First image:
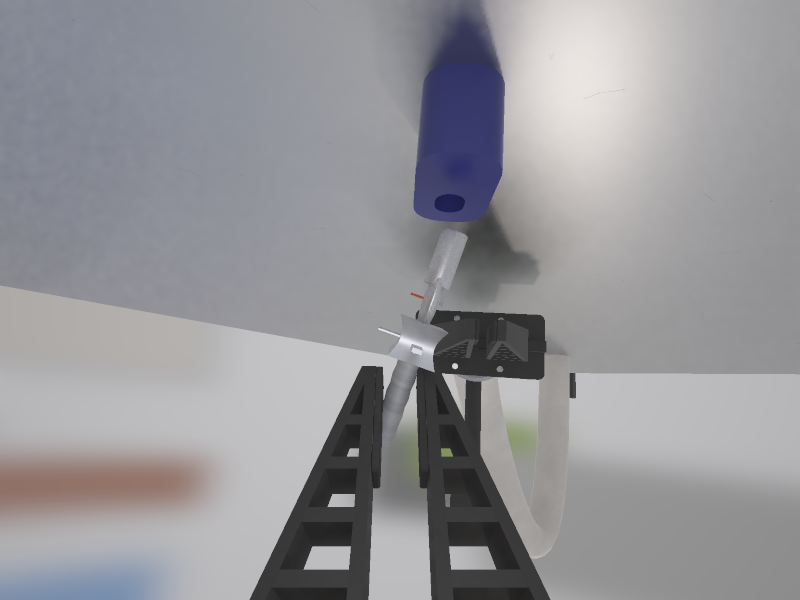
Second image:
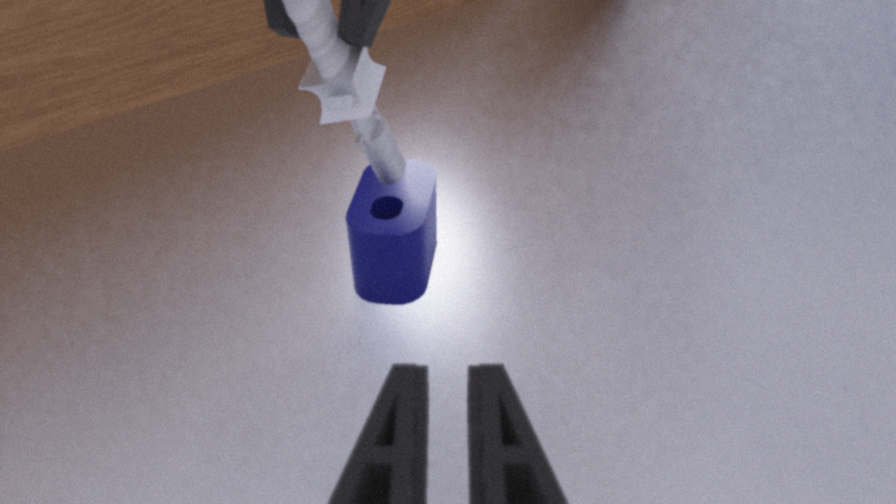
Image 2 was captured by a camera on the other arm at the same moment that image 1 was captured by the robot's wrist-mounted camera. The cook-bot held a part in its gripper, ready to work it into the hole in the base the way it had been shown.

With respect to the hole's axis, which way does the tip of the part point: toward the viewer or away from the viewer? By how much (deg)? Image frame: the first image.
toward, 12.2 degrees
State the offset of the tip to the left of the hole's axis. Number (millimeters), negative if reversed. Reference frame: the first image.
-2.4
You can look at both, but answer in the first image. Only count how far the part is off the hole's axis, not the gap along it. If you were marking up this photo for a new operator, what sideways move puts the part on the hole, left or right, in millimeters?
Left, 2.4 mm
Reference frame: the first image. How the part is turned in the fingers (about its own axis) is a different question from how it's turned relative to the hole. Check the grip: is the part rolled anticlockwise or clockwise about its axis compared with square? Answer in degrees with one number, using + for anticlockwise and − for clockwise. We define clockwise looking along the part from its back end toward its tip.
+0.1
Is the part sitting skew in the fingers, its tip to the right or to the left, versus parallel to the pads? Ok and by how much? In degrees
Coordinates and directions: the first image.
right, 19.6 degrees
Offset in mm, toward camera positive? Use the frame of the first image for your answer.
2.5 mm
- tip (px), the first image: (454,233)
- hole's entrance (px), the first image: (449,203)
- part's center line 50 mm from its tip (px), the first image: (405,372)
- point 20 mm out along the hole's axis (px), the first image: (446,257)
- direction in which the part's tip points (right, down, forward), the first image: [0.34, -0.94, 0.00]
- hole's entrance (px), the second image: (386,207)
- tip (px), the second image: (392,171)
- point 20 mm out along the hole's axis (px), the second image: (382,155)
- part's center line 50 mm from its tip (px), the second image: (327,43)
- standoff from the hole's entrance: 12.4 mm
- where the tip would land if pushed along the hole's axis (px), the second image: (394,203)
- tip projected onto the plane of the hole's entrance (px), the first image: (456,200)
